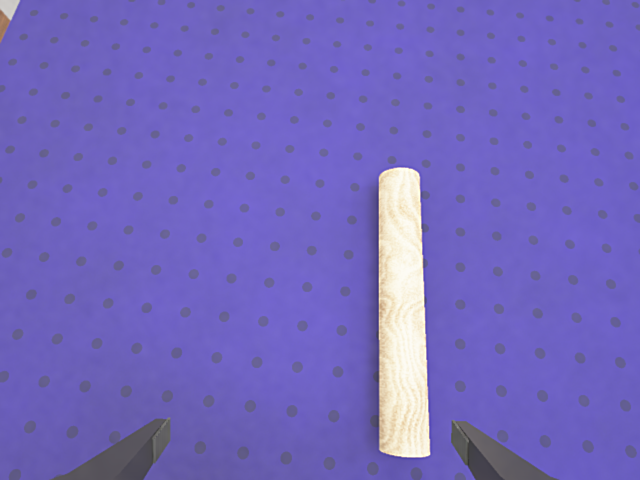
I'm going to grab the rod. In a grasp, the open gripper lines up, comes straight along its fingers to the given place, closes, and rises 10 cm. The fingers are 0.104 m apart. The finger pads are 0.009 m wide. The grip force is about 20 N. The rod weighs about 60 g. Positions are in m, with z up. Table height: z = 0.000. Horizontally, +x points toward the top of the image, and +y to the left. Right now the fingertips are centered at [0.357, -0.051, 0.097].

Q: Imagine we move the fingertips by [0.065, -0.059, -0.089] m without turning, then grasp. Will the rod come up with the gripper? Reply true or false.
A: true
